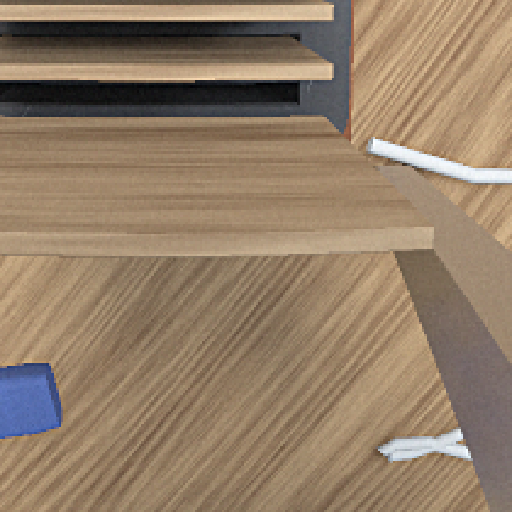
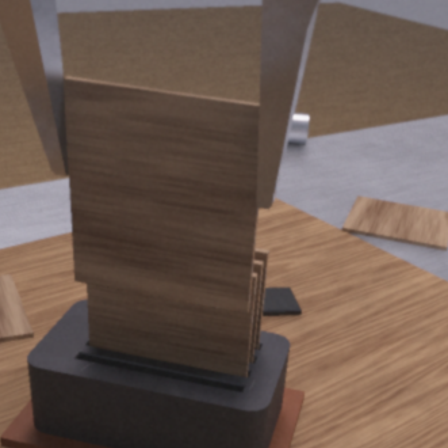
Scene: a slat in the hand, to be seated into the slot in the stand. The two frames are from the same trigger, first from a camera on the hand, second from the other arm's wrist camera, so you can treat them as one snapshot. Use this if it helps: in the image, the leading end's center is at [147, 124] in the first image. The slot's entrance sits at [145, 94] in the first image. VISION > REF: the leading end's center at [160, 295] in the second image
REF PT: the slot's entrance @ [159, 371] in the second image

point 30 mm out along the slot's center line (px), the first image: [145, 124]
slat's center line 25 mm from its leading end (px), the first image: [147, 160]
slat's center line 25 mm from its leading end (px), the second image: [162, 218]
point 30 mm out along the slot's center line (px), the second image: [160, 290]
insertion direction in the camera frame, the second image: [-0.07, 0.82, 0.56]
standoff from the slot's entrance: 28.3 mm
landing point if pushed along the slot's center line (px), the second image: [159, 372]
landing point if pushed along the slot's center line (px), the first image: [147, 95]

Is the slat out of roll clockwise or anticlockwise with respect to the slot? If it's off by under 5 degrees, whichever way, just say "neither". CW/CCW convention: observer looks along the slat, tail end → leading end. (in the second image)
neither
